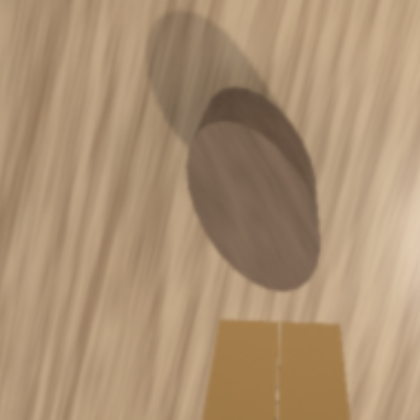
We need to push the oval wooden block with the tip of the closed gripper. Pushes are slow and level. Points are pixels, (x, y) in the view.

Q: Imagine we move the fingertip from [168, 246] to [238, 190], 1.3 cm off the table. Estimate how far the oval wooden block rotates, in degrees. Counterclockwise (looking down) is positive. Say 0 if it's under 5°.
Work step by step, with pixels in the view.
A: In the view, it goes mostly right.
The center of mass is at [257, 182]. Projected to the push's height, it's at [258, 173].
The push's line passes through the center of mass.
Pushing right, through the center of mass, slides it with almost no turn.
Answer: 0
